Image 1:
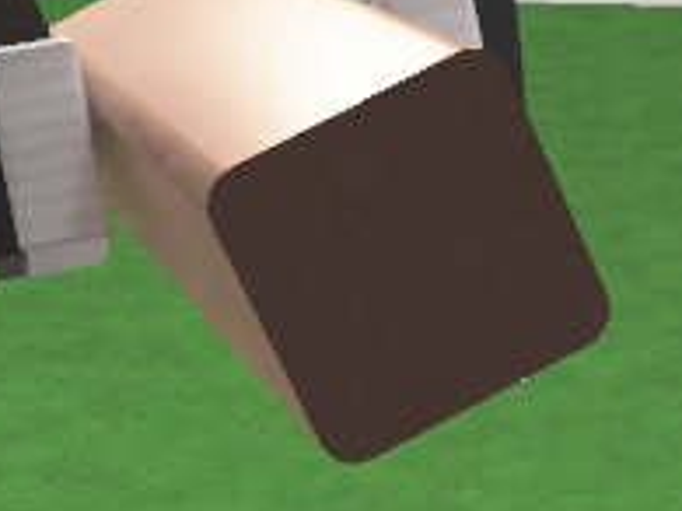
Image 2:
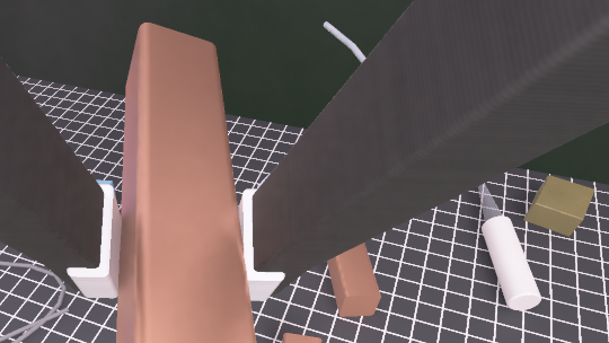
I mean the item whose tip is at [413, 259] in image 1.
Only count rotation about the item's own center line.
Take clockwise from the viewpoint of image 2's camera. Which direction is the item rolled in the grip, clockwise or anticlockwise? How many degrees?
clockwise, 16.1°
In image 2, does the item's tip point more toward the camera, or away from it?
away
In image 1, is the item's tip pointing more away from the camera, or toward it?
toward
